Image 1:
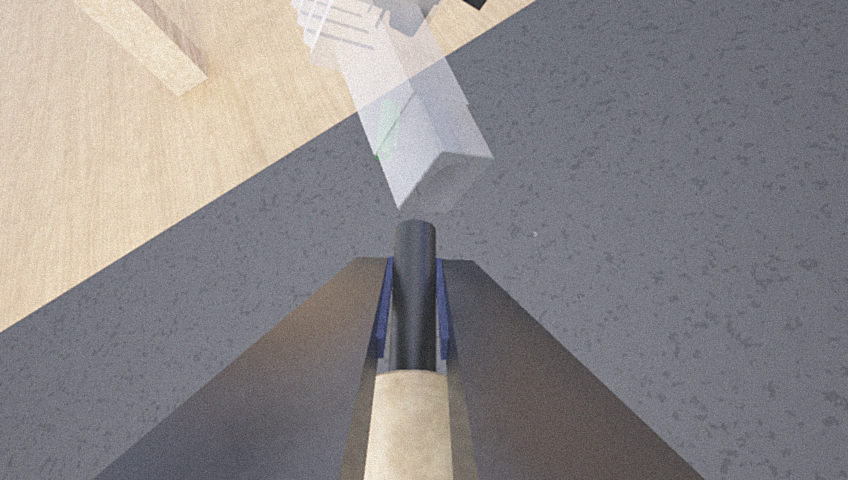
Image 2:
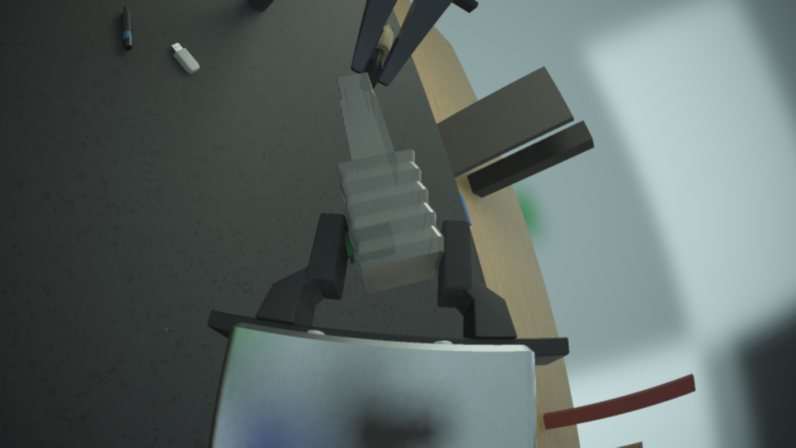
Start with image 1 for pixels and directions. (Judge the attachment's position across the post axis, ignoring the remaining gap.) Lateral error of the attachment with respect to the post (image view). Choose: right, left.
Right
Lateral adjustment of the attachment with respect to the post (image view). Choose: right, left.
Left
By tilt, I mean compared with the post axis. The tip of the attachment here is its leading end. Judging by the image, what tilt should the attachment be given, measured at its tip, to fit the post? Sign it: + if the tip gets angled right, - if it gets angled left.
-19°
